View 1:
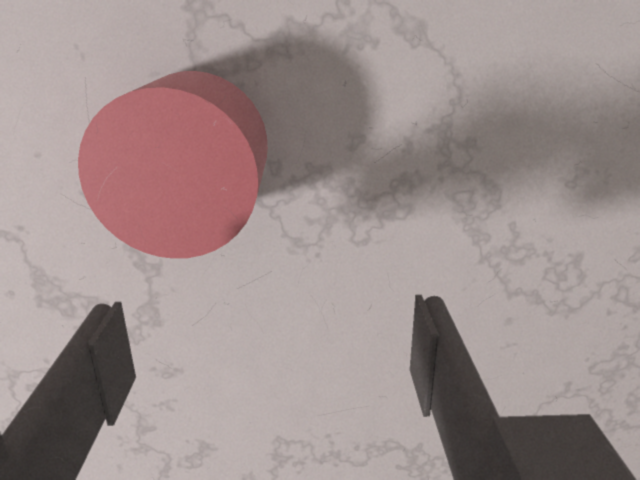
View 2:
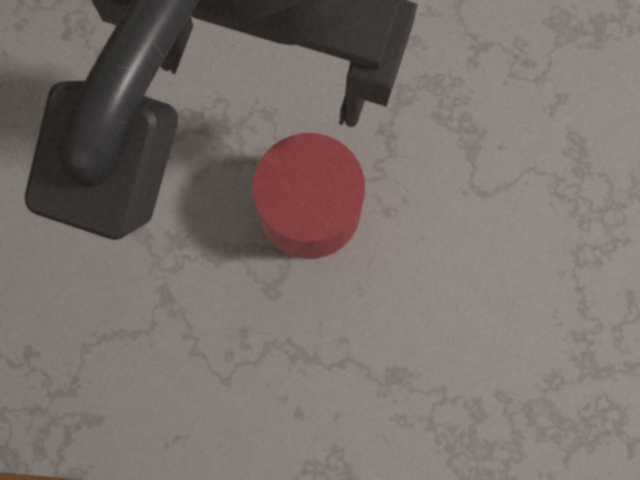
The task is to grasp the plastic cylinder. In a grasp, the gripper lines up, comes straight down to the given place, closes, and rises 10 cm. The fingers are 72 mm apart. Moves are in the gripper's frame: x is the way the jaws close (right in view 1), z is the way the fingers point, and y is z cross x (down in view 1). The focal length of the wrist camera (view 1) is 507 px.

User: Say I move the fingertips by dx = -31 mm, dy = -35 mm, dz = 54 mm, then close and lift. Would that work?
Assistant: Yes.

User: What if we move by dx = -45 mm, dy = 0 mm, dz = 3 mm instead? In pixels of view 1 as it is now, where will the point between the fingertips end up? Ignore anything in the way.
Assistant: (97, 333)

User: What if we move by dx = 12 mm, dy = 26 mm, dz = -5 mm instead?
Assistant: (321, 426)

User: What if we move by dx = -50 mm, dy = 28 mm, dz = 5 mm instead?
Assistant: (100, 413)

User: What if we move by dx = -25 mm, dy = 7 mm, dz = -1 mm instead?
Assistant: (174, 361)
